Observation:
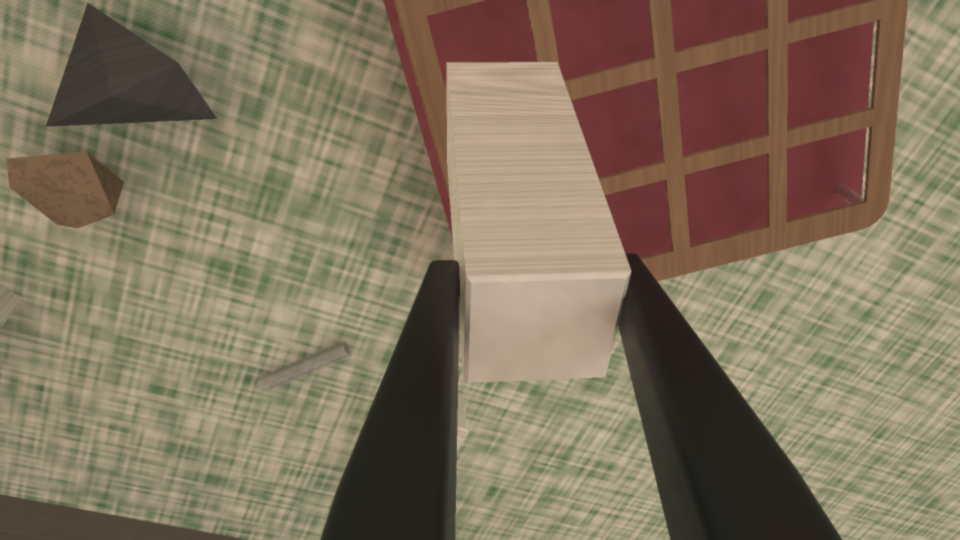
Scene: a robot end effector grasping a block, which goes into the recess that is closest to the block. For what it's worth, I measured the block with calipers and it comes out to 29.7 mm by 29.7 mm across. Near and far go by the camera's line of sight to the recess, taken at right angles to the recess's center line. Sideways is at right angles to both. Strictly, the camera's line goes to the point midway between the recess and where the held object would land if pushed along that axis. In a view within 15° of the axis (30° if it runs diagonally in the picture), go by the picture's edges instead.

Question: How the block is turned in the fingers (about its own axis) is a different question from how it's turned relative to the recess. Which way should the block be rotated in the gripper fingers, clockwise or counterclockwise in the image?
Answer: Counterclockwise
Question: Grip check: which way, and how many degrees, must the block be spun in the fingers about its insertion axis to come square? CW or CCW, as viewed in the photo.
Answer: CCW 4°
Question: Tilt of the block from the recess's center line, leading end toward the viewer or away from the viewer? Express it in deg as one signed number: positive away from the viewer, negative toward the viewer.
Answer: -10
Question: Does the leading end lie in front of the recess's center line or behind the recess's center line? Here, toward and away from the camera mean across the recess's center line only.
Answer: behind
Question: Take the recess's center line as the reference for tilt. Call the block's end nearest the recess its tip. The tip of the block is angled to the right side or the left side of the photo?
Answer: It is angled to the right side.
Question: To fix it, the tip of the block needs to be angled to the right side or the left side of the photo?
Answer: It needs to be angled to the left side.
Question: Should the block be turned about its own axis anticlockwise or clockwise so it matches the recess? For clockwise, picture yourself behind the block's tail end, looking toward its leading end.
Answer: anticlockwise
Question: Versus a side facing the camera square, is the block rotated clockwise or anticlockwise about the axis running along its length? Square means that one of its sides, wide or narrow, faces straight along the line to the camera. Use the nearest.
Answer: clockwise
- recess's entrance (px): (486, 53)
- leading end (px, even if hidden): (499, 110)
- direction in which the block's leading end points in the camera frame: [-0.08, -0.67, 0.74]
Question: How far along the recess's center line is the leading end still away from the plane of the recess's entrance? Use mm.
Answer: Hard to tell when looking along the axis: roughly 20 to 44 mm. A side view would help.
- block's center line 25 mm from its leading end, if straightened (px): (512, 141)
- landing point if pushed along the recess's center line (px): (483, 72)
